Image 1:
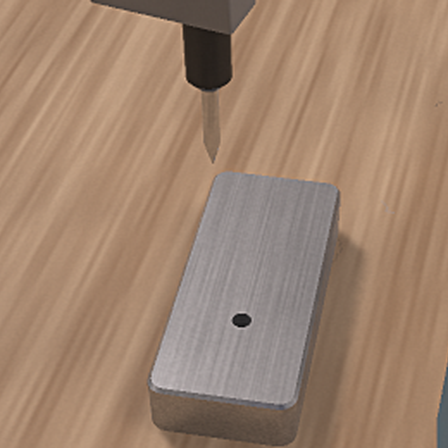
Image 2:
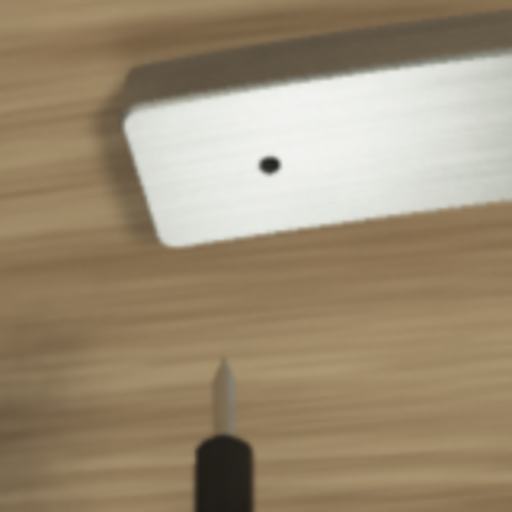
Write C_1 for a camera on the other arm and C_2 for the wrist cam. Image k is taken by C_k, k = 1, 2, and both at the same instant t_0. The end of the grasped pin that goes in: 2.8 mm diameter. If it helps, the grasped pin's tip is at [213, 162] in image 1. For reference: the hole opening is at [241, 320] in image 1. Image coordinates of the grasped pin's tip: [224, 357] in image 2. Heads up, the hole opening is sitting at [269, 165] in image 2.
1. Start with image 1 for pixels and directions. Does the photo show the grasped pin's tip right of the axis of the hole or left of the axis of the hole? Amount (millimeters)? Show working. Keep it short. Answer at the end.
Tip at [213, 162], hole at [241, 320]
Gap along the axis ≈ 43.5 mm
Pushed straight in, it lands at [221, 342]
Its miss has a component of 21.1 px left
Scale that way ≈ 5.09 px/mm
Offset = 21.1 / 5.09 = 4.1 mm
Answer: 4.1 mm left
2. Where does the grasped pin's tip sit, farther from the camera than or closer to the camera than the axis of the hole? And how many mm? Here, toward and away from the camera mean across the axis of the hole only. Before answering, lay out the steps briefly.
Image 1: tip at [213, 162], hole at [241, 320]
Image 2: tip at [224, 357], hole at [269, 165]
Let g be the gap along the axis, d the offset away from image 1's camera, and s the offset to the right in image 1
s ≈ -4.1 mm
In image 1 it looks 26.0 mm out along the axis: 0.7 g + 0.72 d + 0.01 s = 26.0
In image 2 it looks -6.9 mm across the axis (right is positive): 0.93 d + 0.36 s = -6.9
Solving: g = 43.2 mm, d = -5.8 mm
Answer: 5.8 mm closer
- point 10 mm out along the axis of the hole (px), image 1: [240, 283]
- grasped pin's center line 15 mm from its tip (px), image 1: [209, 84]
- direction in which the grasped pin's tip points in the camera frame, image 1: [-0.02, 0.63, 0.77]
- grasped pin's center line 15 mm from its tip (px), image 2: [224, 445]
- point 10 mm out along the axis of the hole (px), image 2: [271, 205]
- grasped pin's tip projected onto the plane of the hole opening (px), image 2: [224, 158]
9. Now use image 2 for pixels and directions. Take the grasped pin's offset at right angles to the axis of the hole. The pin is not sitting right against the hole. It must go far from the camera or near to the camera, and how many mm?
Far from the camera, by 1.6 mm.
